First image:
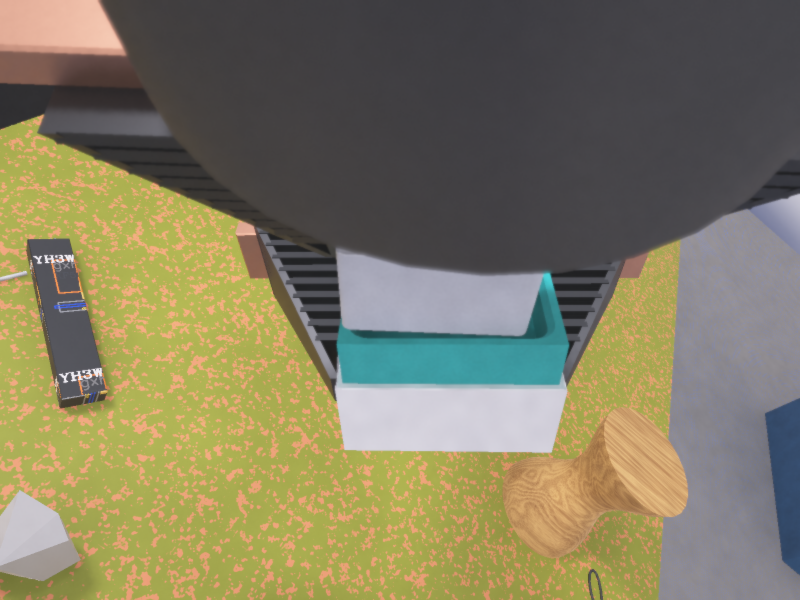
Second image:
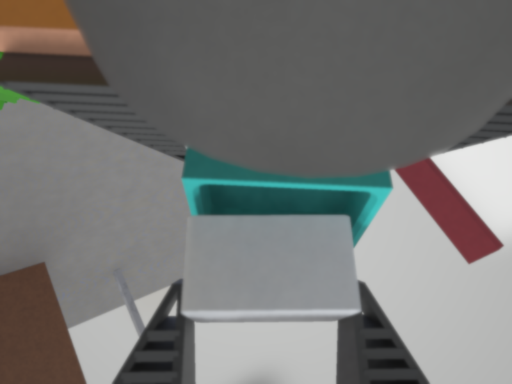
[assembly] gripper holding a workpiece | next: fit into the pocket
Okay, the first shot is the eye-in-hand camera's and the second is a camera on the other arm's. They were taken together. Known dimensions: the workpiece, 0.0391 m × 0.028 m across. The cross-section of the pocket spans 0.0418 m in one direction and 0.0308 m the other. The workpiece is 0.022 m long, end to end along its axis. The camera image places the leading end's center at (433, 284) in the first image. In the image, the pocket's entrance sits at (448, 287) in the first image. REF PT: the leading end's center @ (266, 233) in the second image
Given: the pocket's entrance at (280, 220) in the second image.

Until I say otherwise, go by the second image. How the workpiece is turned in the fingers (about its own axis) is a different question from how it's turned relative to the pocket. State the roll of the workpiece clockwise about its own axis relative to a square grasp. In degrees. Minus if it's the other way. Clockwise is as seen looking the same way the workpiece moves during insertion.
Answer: 0
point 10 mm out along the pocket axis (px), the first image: (450, 252)
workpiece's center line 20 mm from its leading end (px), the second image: (268, 310)

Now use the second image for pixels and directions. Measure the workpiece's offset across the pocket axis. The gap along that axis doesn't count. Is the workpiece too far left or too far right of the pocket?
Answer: left

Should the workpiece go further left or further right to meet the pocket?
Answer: right

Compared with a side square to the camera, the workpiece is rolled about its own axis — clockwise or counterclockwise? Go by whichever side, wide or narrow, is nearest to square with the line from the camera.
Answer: clockwise
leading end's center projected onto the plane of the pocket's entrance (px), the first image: (433, 293)
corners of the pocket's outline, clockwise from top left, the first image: (364, 248), (530, 247), (551, 334), (353, 333)
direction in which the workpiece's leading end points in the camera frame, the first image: [-0.02, 0.66, 0.75]

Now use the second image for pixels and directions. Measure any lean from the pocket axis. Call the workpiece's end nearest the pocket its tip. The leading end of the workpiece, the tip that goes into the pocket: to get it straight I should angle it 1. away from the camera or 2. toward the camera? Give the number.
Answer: 1
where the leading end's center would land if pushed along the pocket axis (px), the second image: (266, 223)
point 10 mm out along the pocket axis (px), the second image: (280, 255)
